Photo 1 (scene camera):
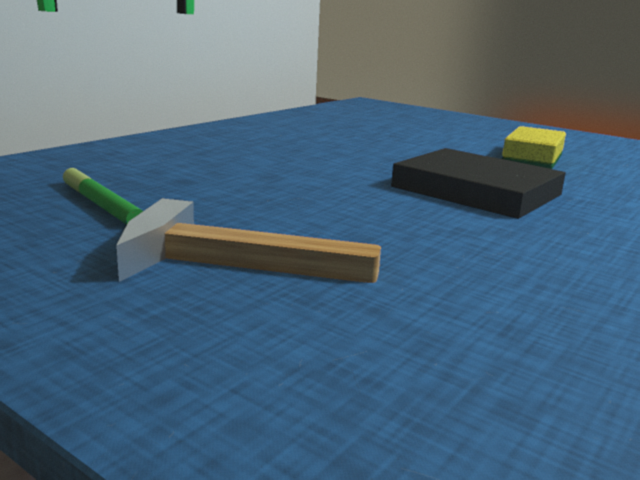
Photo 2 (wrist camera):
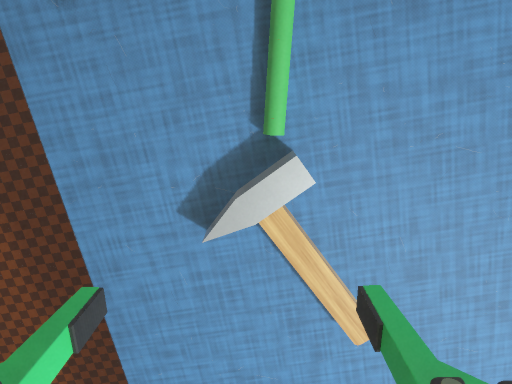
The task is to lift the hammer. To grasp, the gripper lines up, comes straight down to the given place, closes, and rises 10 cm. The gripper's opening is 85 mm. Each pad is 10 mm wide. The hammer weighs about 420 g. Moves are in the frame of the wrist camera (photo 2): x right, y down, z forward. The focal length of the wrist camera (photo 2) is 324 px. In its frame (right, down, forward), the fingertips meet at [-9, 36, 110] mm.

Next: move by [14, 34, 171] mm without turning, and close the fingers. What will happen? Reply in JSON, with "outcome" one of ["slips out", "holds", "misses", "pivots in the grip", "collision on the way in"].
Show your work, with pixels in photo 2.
Open fingertips: [212, 273] and [310, 272]
Their height above the table: 6 mm
Way in: a finger hits the hammer at [314, 285].
Answer: {"outcome": "collision on the way in"}

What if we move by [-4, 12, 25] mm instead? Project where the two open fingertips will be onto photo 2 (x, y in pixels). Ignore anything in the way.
[124, 307] and [329, 306]

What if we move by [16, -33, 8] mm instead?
[161, 201] and [395, 199]

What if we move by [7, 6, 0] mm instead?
[126, 317] and [377, 316]

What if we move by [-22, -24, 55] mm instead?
[112, 216] and [279, 215]

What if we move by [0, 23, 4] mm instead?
[110, 362] and [353, 361]

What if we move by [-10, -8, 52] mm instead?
[134, 248] and [304, 246]

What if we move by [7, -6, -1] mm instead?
[126, 282] and [380, 280]
